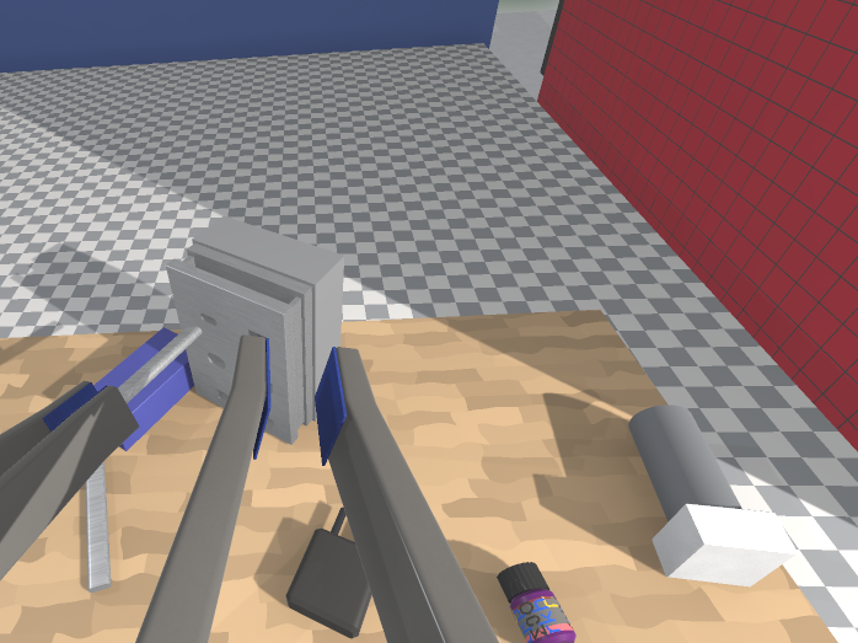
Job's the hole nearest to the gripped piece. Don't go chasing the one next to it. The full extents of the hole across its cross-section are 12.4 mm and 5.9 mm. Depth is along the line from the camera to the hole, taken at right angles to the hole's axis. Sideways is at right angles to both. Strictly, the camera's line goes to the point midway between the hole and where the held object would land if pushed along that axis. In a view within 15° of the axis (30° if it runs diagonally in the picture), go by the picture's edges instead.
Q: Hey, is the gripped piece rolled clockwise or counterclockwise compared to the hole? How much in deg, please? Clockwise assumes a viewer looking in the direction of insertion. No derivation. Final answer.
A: 23° counterclockwise
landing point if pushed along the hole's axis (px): [208, 318]
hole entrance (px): [208, 319]
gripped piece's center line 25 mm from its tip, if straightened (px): [163, 357]
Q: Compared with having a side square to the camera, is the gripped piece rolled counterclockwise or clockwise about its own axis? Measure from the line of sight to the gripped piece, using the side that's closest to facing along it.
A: clockwise
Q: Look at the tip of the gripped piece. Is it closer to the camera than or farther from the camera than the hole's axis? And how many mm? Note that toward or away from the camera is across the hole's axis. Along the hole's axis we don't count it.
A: 1 mm closer
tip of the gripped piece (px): [193, 330]
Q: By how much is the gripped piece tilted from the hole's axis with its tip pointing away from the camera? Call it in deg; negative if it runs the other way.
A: +10
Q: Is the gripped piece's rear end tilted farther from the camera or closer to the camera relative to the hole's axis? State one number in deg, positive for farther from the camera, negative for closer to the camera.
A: -10
